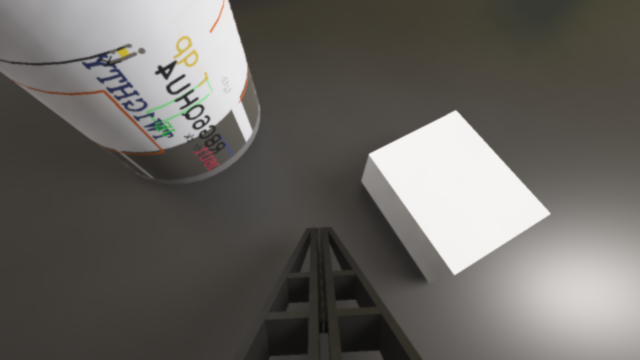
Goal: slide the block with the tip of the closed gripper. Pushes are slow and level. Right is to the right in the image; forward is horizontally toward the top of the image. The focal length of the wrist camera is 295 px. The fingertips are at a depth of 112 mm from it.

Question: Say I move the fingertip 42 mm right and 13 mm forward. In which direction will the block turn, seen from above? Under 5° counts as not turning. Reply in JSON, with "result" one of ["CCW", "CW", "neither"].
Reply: {"result": "neither"}

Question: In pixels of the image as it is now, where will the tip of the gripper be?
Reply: [425, 199]
